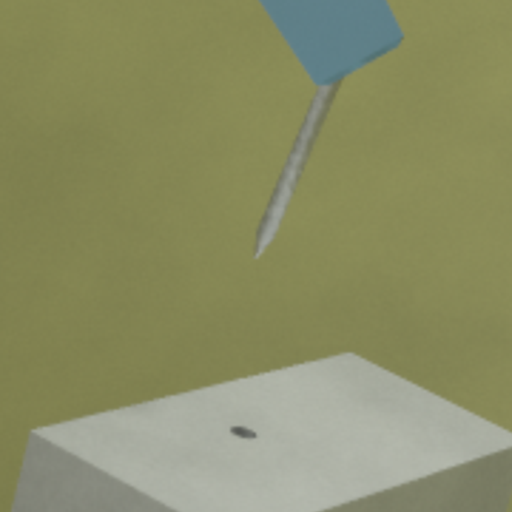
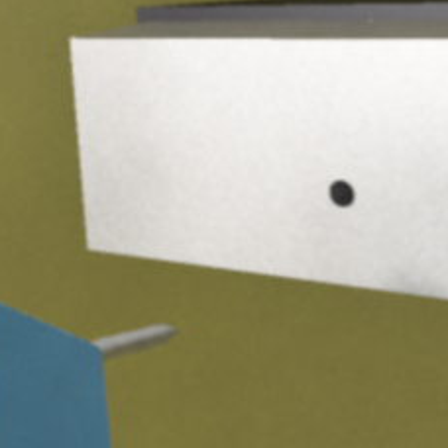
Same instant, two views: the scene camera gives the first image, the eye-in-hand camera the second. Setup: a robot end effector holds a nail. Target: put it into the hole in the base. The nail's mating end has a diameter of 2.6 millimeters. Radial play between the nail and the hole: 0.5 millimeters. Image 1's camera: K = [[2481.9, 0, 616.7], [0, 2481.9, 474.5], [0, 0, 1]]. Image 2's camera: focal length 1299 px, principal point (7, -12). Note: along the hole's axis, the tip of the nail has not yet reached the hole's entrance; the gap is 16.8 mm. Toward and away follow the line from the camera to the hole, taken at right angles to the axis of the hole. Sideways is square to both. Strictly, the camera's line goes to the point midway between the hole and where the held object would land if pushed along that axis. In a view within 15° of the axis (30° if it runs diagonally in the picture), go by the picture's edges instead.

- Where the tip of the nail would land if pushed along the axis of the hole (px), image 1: (225, 369)
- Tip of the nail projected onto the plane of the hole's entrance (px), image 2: (245, 292)
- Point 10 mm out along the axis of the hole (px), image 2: (304, 212)
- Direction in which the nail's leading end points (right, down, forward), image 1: [-0.42, 0.81, 0.40]
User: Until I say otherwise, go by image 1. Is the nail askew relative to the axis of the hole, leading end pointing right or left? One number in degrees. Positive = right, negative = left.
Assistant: -8
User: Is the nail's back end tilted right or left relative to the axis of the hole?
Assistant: Right
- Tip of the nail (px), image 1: (255, 257)
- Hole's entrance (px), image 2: (341, 193)
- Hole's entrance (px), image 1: (243, 432)
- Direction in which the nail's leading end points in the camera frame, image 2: [0.65, 0.05, 0.76]
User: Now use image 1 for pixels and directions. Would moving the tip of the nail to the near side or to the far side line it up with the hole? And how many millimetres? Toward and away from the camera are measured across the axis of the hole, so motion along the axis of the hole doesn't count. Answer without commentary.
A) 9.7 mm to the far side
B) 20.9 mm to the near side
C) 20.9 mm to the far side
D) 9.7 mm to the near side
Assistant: B
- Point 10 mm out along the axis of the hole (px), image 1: (262, 363)
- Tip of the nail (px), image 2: (177, 330)
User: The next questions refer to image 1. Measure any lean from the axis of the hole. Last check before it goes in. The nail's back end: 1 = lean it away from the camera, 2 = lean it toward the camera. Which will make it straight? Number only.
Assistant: 1
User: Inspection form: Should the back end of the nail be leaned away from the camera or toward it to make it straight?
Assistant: The back end should be leaned 5° away from the camera.
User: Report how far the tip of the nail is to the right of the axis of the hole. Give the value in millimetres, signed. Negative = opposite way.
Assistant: -4.4
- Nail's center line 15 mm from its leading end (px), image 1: (296, 162)
